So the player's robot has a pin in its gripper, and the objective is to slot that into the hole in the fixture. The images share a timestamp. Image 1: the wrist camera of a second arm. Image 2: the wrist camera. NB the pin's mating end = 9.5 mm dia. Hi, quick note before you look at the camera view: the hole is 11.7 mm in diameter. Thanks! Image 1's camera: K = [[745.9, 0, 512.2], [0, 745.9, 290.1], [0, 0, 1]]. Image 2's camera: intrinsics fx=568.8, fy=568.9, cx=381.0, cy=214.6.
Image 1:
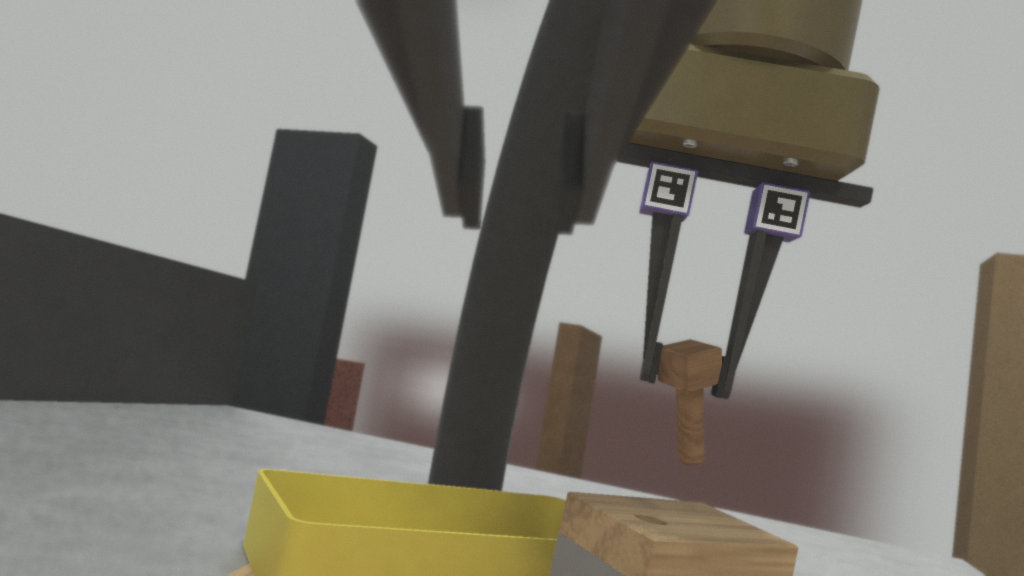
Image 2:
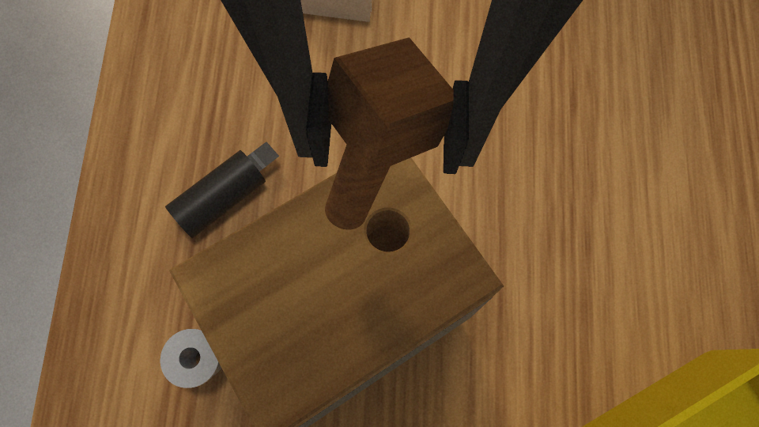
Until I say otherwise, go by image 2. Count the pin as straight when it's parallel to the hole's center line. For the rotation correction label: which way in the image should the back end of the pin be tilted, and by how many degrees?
Left, 15°
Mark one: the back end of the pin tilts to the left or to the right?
right
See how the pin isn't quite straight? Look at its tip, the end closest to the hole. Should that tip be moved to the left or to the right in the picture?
Right
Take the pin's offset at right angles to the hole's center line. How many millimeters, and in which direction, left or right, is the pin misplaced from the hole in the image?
11 mm, left
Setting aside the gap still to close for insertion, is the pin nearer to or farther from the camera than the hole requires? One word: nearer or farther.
nearer
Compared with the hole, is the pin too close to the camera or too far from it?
Too close
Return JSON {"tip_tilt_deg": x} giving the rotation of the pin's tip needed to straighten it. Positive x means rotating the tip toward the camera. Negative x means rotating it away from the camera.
{"tip_tilt_deg": -13}
